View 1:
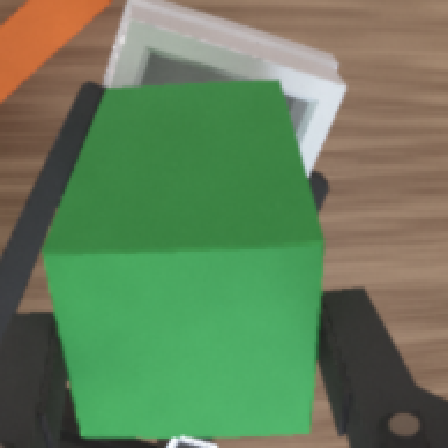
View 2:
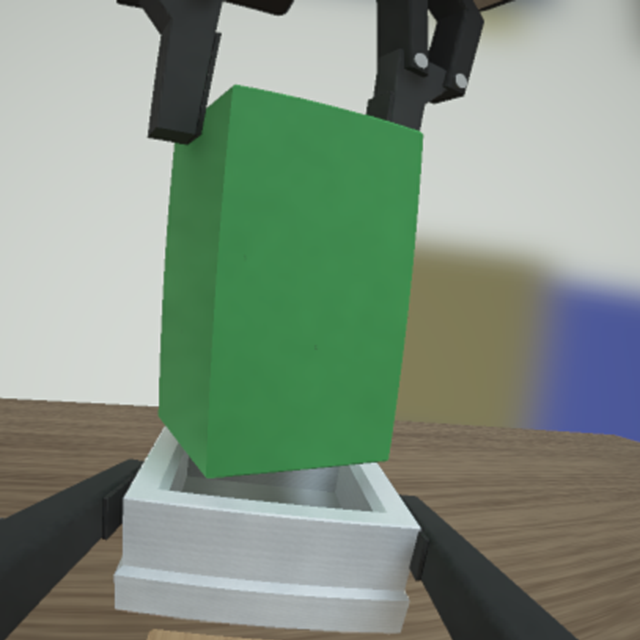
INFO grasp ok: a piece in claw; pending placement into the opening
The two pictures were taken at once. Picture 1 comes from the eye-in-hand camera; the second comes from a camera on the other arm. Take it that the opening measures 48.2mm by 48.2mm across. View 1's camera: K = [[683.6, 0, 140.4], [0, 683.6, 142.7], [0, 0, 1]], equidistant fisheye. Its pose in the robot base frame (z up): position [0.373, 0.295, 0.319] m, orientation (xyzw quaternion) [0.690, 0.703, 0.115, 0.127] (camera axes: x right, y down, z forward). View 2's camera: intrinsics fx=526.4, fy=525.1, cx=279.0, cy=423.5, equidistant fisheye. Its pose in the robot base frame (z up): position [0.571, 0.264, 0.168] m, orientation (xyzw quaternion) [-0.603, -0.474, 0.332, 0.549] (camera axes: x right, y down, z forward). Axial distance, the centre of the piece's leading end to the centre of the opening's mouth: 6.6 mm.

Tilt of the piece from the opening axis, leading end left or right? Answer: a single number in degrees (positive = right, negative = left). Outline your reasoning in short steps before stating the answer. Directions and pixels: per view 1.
Leading end at (197, 160)
50 mm back along its center line: (193, 260)
If it were straight, that would be at (207, 260)
The difference has a component of 13.4 px left
At about 4.57 px/mm, that's 13.4 / 4.57 = 2.9 mm
Its back end leans asin(2.9 / 50) = 3° that way, so its leading end points right
=> 3
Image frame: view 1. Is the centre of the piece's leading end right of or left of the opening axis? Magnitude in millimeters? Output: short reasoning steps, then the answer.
Leading end at (197, 160), opening at (204, 154)
Gap along the axis ≈ 6.6 mm
Pushed straight in, it lands at (196, 151)
Its miss has a component of 7.5 px left
Scale that way ≈ 3.42 px/mm
Offset = 7.5 / 3.42 = 2.2 mm
=> 2.2 mm left
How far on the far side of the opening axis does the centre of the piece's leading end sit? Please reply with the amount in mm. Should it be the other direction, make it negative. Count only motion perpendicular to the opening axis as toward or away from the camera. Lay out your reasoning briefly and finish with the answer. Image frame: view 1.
View 1: leading end at (197, 160), opening at (204, 154)
View 2: leading end at (264, 438), opening at (270, 463)
Let g be the gap along the axis, d the offset away from view 1's camera, and s the offset to the right in view 1
s ≈ -2.2 mm
In view 1 it looks 1.7 mm out along the axis: 0.43 g + 0.9 d + 0.01 s = 1.7
In view 2 it looks 6.2 mm out along the axis: 0.94 g - 0.29 d + 0.16 s = 6.2
Solving: g = 6.6 mm, d = -1.2 mm
=> -1.2
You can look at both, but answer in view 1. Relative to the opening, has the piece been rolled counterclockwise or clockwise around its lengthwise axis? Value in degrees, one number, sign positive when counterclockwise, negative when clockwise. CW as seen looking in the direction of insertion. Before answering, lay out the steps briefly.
Across its leading end, its midline runs from (117, 164) to (278, 157)
Matched to the opening, that would run from (120, 136) to (272, 184)
So it's rolled about 22° counterclockwise
=> 22
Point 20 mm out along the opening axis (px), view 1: (208, 186)
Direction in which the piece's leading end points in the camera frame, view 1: [0.09, -0.41, 0.91]
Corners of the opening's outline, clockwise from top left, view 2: (190, 428), (343, 446), (377, 508), (167, 487)
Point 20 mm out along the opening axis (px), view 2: (280, 391)
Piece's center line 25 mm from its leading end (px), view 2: (271, 345)
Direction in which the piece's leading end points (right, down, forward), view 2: [-0.08, 0.96, 0.28]
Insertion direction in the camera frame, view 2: [-0.13, 0.96, 0.25]
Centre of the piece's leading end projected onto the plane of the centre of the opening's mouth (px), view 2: (261, 462)
